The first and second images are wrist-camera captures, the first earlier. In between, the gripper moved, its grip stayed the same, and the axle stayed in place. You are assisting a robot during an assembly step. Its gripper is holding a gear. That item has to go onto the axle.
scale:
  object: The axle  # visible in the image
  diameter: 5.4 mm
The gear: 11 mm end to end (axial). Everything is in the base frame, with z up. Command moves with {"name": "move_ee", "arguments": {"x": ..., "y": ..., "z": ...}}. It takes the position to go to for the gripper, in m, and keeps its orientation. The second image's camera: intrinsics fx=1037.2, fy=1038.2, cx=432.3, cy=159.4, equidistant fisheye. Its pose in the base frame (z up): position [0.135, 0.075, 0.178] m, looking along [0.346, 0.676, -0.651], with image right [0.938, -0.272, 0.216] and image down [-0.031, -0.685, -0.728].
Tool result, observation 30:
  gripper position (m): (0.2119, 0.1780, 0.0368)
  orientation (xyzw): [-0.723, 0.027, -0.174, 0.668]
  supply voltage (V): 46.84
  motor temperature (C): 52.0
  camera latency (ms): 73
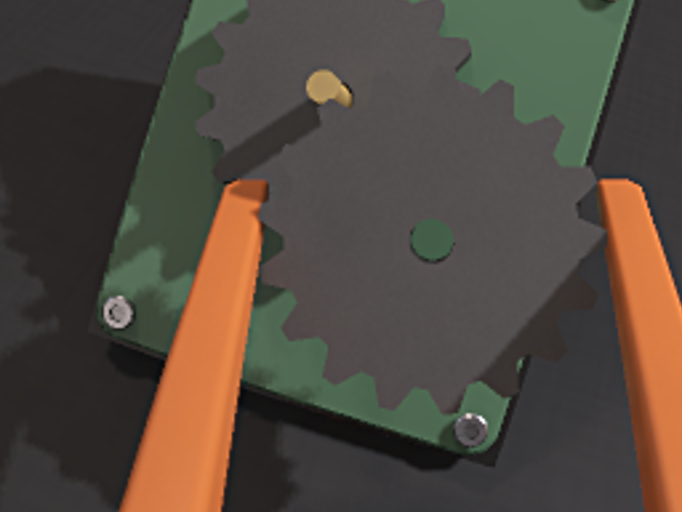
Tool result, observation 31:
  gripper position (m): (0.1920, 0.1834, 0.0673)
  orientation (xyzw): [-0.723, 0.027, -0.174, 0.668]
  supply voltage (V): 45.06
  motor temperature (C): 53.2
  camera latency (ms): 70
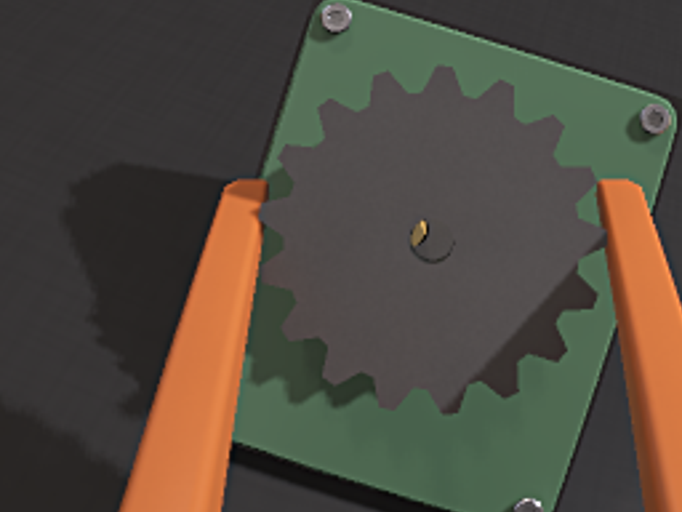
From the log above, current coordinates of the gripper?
(0.1920, 0.1834, 0.0673)

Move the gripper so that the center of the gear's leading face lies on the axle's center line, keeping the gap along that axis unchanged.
{"name": "move_ee", "arguments": {"x": 0.1877, "y": 0.1850, "z": 0.0666}}

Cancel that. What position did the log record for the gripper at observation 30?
(0.2119, 0.1780, 0.0368)
